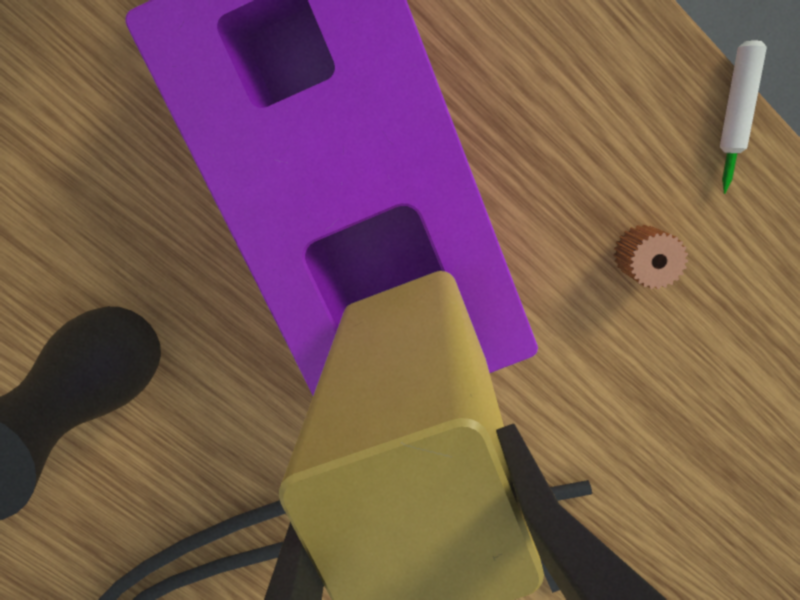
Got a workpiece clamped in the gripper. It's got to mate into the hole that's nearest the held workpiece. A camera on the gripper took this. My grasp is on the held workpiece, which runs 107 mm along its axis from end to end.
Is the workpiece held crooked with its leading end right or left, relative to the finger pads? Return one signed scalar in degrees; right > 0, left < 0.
2.2

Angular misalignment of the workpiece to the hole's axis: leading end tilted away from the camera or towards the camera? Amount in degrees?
Towards, 0.8 degrees

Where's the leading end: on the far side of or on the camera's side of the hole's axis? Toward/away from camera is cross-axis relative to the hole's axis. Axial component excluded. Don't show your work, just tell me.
Far side

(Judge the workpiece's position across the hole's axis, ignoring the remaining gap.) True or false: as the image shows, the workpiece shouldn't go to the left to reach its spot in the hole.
False

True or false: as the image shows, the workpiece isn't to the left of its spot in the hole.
True
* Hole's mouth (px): (380, 280)
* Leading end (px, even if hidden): (415, 339)
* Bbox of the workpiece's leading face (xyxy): [342, 269, 486, 404]
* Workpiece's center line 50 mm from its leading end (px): (414, 403)
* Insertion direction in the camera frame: [-0.01, -0.28, 0.96]
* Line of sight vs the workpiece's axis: 20.9 degrees
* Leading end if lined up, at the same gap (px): (379, 285)
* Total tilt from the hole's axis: 2.2 degrees
